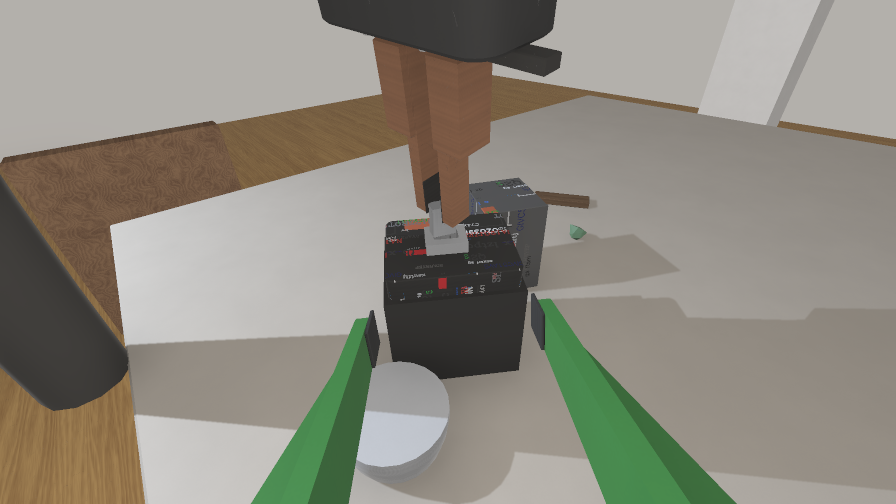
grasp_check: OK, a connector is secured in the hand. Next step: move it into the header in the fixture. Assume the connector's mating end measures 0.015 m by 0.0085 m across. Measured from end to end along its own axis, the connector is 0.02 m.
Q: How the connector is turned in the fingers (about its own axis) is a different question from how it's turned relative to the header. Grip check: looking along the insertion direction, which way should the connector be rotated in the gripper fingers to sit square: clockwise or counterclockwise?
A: Counterclockwise

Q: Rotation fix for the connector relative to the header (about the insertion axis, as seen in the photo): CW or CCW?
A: CW

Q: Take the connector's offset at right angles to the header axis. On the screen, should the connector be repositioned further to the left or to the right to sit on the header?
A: It should be repositioned further to the right.

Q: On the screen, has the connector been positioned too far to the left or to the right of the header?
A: It has been positioned too far to the left.

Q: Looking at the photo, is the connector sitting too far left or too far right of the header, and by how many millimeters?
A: Too far left, 1.8 mm
